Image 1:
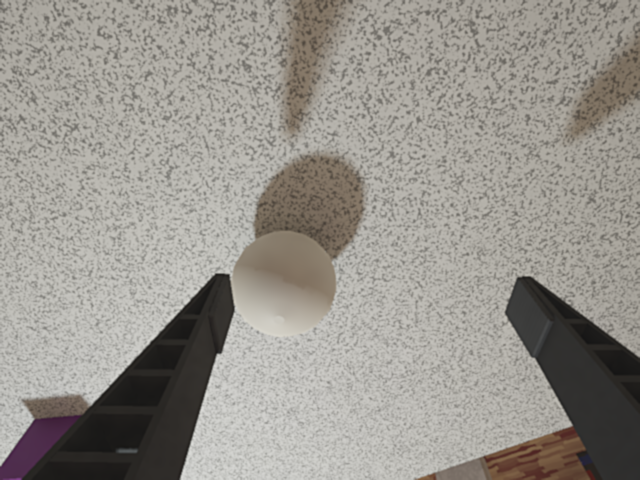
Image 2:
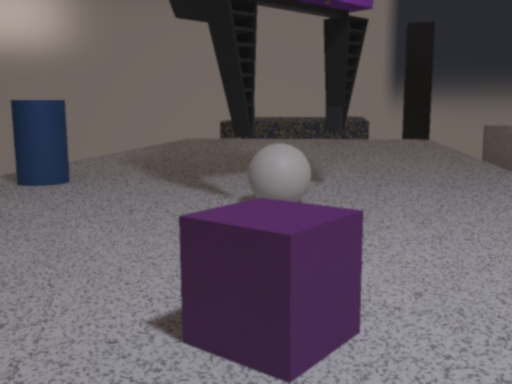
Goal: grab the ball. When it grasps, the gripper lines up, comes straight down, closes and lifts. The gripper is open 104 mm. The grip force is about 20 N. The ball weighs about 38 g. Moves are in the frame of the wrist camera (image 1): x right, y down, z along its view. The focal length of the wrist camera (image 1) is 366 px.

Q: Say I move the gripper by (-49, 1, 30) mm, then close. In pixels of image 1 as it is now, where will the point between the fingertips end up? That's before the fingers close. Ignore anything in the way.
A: (255, 285)

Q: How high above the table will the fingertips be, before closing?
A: 30 mm

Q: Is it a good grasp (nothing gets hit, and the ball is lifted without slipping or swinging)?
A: Yes.

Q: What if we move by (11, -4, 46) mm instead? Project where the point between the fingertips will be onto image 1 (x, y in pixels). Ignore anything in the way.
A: (379, 271)

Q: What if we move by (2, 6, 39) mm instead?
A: (363, 294)
